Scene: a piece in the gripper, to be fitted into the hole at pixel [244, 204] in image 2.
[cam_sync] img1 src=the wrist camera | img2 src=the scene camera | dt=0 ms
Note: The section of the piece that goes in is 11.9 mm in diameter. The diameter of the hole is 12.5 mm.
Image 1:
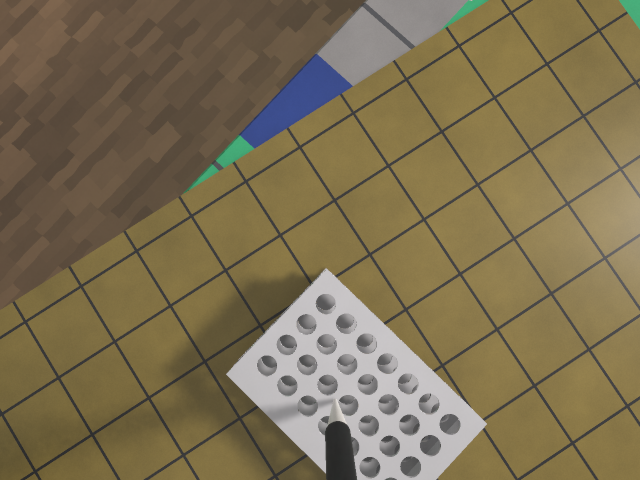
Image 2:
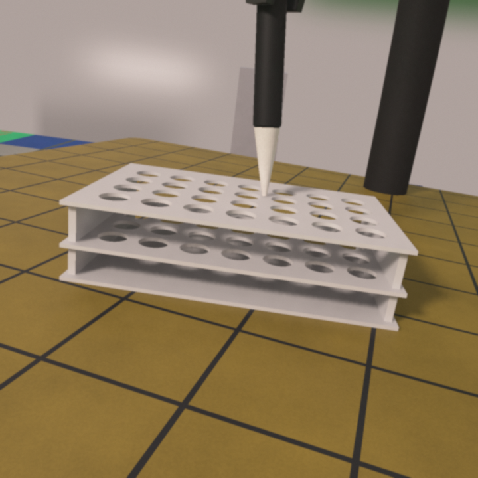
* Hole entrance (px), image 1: (367, 384)
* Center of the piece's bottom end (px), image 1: (335, 400)
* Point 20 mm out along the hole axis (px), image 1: (372, 397)
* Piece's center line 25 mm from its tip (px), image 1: (337, 425)
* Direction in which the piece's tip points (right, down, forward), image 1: [0.00, -0.09, 1.00]
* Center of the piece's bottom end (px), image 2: (264, 195)
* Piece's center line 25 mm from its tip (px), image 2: (266, 141)
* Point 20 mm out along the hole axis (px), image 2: (250, 158)
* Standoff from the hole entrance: 0.3 mm
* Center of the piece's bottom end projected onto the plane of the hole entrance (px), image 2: (264, 196)
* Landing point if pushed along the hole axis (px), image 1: (335, 400)
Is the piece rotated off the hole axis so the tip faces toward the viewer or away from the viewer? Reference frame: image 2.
Toward
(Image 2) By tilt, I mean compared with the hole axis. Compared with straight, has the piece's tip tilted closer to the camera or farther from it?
Closer to the camera.
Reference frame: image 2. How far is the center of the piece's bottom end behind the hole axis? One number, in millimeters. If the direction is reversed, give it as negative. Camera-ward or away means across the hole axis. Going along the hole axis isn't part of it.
20.2
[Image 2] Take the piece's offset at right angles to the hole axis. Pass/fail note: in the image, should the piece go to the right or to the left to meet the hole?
To the left
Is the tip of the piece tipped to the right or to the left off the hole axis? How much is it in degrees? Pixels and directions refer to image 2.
5.6° right
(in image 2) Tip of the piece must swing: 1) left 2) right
1
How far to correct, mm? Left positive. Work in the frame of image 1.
-21.3 mm
